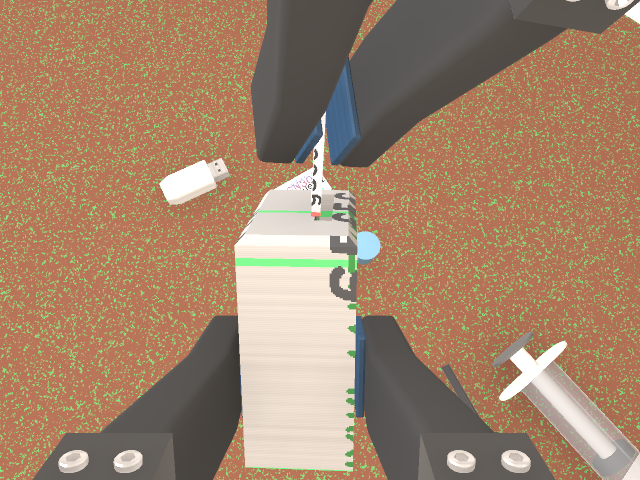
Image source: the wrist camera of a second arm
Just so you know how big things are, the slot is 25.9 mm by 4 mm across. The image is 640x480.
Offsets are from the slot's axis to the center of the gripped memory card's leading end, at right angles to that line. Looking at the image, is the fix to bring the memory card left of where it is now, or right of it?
The fix is to bring it right.
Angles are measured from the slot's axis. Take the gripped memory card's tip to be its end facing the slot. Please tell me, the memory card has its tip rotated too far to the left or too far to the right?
Too far to the left.
